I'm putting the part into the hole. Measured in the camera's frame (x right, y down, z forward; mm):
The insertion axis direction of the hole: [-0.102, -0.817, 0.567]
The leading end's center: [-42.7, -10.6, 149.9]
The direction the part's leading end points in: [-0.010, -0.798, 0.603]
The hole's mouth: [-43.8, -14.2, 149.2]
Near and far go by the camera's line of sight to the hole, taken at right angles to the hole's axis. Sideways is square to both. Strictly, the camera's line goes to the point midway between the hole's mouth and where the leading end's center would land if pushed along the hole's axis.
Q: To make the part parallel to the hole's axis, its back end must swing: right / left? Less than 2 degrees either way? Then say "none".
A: Right
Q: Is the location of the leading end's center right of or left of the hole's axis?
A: Right
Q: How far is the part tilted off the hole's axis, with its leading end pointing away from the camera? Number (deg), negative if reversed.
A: 1
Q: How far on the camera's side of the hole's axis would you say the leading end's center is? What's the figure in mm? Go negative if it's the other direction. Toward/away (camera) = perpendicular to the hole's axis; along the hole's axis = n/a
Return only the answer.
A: -2.2
